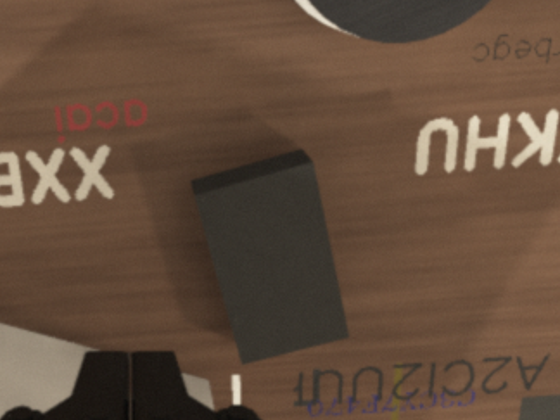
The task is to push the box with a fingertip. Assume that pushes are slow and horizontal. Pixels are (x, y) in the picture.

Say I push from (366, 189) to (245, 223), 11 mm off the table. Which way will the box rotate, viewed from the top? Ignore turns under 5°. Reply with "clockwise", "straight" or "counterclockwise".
counterclockwise
